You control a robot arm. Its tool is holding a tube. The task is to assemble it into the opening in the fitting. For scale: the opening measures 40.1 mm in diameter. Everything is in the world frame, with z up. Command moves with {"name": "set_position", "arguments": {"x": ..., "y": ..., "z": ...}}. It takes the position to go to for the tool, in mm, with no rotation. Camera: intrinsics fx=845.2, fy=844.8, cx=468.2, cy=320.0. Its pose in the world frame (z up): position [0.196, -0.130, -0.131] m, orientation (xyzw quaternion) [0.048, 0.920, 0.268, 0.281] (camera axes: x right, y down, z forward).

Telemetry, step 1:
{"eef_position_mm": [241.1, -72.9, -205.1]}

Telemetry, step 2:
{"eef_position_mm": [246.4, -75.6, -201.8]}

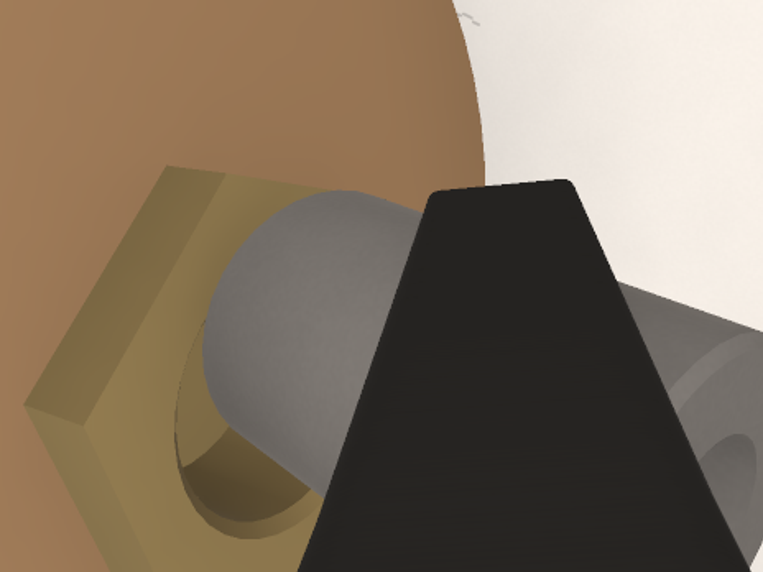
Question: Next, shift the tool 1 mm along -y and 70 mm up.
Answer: {"name": "set_position", "arguments": {"x": 246.4, "y": -76.6, "z": -131.8}}
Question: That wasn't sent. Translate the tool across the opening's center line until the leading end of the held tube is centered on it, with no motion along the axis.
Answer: {"name": "set_position", "arguments": {"x": 248.0, "y": -63.7, "z": -199.0}}
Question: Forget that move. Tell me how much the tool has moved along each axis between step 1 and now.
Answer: [5.3, -2.7, 3.3]
